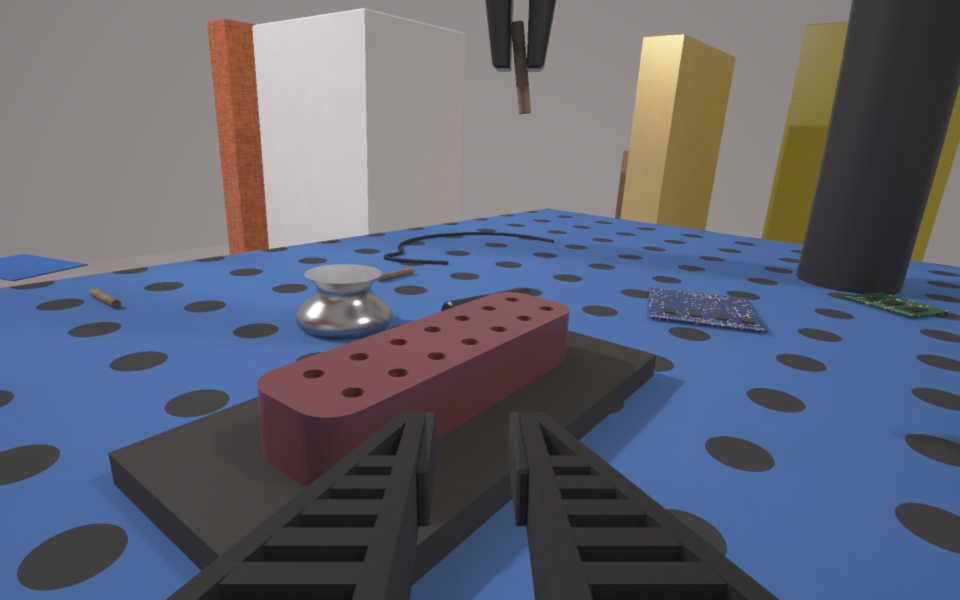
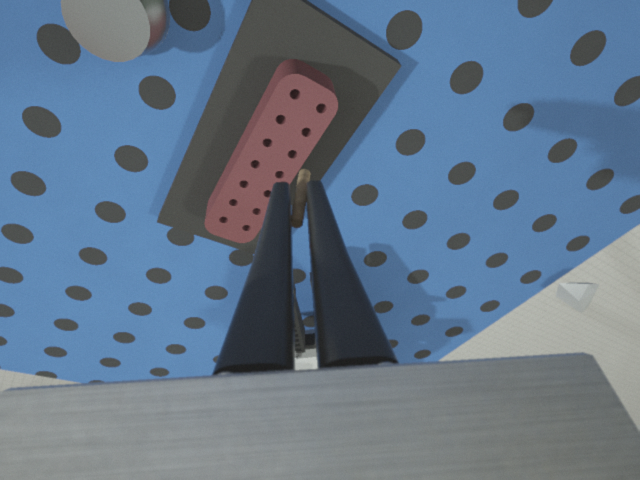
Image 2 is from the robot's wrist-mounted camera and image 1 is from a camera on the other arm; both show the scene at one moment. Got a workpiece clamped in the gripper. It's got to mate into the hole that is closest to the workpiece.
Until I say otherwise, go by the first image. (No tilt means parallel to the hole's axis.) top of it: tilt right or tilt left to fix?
right
